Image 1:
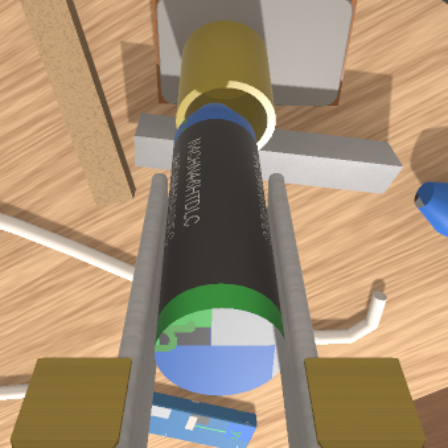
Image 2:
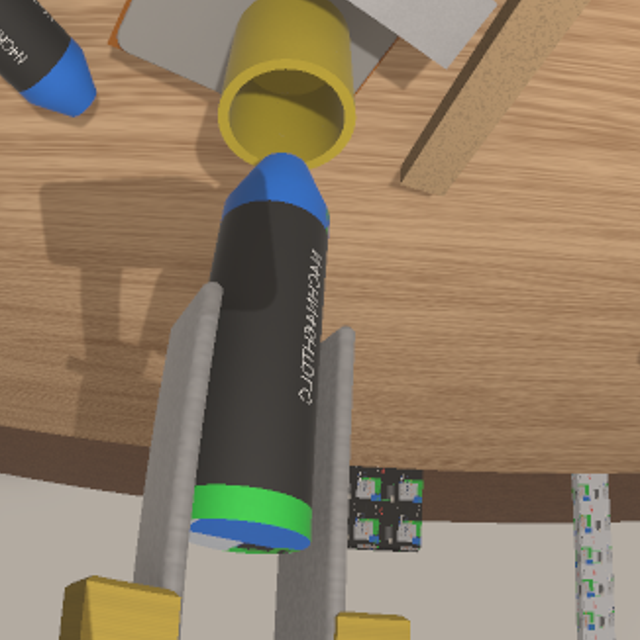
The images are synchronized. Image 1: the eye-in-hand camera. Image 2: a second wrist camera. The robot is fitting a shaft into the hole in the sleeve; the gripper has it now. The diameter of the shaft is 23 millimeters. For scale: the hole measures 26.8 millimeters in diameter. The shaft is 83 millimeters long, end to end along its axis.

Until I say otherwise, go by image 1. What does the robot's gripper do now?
Swing the shaft's tail end 8° farther from the camera, pivoting on its tip. Move the shaft 3.4 mm right and 7.7 mm farther from the camera. Then push it straight in.
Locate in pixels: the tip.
(214, 119)
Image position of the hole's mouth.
(225, 122)
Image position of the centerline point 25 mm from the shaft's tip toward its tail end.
(215, 167)
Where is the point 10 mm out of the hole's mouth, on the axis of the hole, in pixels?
(226, 142)
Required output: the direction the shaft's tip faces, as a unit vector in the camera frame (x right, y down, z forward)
[-0.02, -0.51, 0.86]
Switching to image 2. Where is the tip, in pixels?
(283, 171)
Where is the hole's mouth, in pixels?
(286, 119)
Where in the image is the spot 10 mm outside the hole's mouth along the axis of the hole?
(285, 144)
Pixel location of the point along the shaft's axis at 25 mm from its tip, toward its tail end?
(270, 257)
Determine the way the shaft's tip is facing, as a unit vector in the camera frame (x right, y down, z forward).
[-0.02, -0.81, 0.59]
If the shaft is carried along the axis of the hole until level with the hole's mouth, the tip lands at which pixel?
(284, 148)
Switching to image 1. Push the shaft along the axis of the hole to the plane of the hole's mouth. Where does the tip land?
(214, 102)
